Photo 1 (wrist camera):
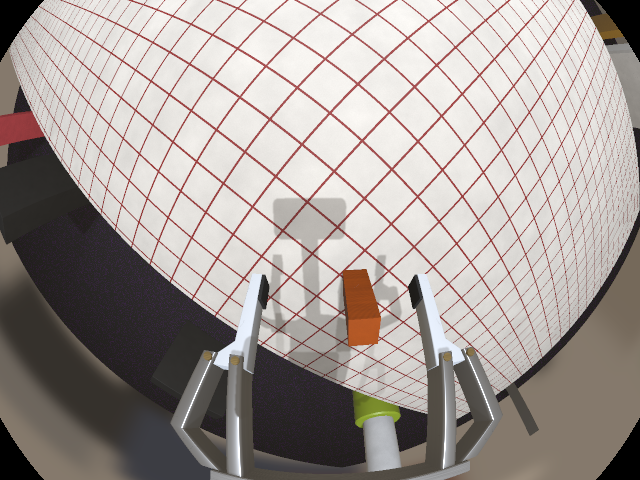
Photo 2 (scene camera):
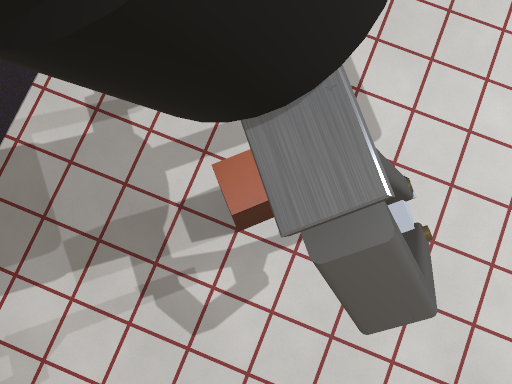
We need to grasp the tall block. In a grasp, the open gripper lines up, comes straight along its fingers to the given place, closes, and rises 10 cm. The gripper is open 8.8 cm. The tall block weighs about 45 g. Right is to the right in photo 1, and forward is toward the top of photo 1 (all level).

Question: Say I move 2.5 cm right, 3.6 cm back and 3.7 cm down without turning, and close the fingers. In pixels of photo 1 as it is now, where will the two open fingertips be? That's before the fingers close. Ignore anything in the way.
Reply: (313, 293) and (416, 291)

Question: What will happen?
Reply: It's held firmly, and lifts cleanly.

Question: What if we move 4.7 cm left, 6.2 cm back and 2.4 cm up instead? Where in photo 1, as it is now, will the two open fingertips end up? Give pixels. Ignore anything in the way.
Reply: (211, 364) and (332, 375)

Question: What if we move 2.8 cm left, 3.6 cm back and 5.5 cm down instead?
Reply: (255, 279) and (353, 281)

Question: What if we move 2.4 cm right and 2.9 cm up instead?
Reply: (303, 313) and (463, 305)

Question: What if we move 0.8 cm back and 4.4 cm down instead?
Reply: (281, 258) and (391, 259)
